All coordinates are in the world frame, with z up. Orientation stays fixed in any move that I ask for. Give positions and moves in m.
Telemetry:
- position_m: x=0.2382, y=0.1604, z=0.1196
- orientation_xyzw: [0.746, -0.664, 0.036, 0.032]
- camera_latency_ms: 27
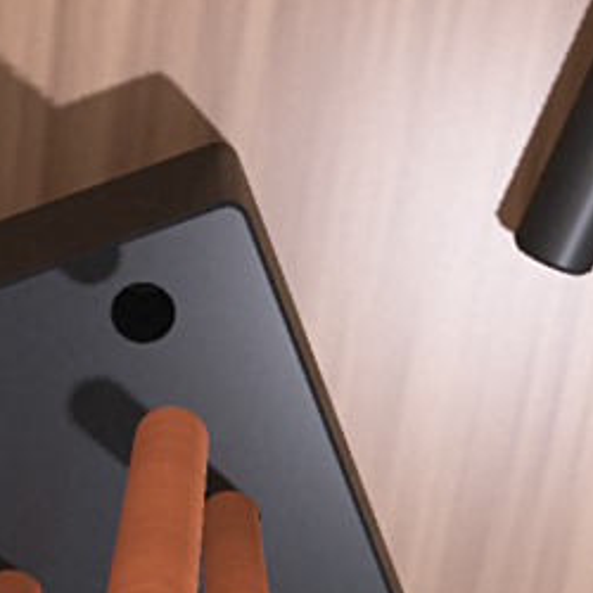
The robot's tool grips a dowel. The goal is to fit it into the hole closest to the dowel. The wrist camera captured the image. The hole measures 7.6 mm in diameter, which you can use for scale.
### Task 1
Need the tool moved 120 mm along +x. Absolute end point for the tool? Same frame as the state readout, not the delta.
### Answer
x=0.3582, y=0.1604, z=0.1196
